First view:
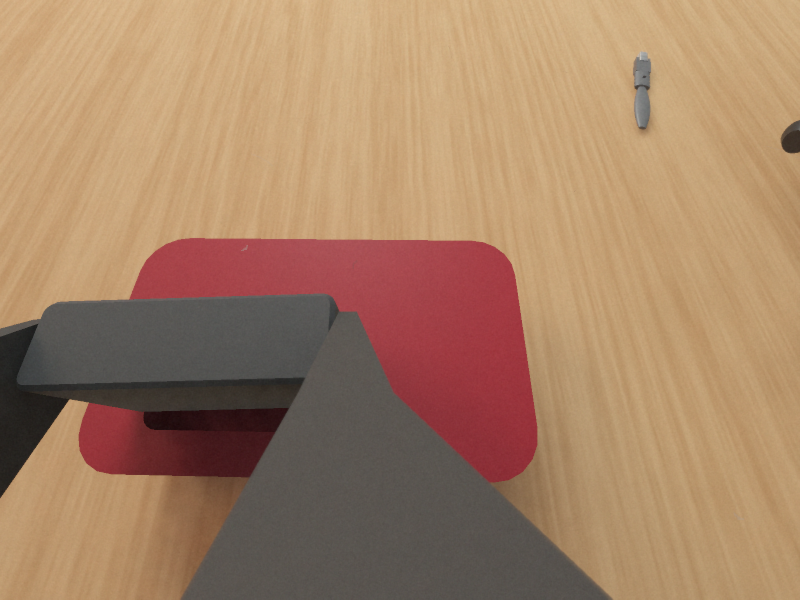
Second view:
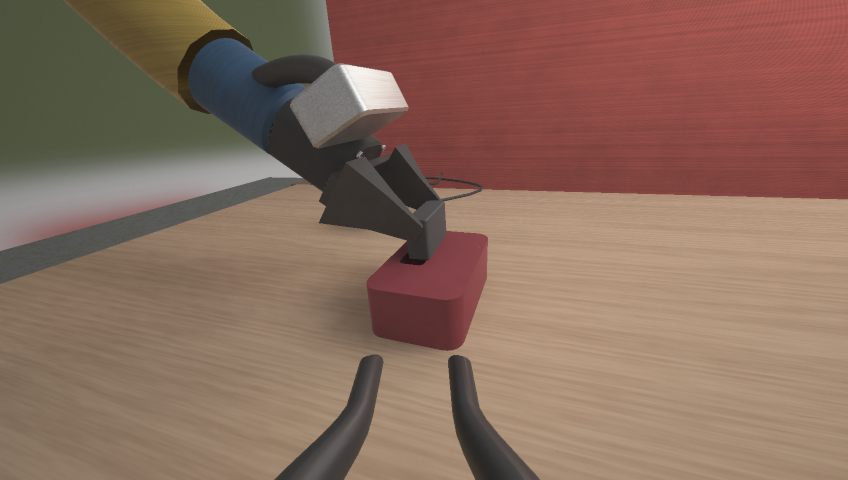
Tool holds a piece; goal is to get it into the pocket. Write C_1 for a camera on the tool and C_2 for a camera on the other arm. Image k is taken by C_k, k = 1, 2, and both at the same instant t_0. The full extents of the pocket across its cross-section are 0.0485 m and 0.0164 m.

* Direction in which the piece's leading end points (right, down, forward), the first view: [0.02, 0.41, 0.91]
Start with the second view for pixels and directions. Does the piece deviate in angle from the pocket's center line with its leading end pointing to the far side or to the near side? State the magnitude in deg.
Near side, 1 degree
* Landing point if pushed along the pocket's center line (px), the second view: [429, 247]
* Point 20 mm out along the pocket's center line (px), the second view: [421, 220]
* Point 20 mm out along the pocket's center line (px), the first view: [221, 365]
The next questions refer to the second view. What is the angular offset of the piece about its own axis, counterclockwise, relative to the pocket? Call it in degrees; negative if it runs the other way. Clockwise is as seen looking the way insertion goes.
2
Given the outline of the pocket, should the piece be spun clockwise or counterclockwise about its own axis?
Clockwise
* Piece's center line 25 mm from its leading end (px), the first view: [183, 341]
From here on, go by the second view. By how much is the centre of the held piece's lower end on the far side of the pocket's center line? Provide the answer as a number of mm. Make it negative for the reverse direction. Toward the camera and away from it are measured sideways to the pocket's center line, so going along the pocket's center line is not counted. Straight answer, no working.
2.3
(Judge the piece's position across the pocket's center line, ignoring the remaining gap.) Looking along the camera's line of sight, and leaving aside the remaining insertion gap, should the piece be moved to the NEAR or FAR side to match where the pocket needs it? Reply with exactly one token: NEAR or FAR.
NEAR
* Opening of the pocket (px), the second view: [423, 248]
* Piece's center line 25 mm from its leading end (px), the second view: [426, 211]
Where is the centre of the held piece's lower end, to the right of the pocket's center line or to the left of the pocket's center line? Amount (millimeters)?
Right, 4.2 mm
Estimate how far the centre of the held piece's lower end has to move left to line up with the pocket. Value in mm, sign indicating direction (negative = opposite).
4.2
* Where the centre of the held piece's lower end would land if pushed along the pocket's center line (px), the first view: [250, 376]
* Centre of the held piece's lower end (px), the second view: [429, 246]
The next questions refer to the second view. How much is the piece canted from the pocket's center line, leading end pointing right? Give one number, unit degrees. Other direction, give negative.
2
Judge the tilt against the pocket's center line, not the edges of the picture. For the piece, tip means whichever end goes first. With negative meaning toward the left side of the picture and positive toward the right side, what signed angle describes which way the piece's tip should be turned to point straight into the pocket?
-2°
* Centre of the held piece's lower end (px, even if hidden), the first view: [248, 375]
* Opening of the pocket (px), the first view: [263, 390]
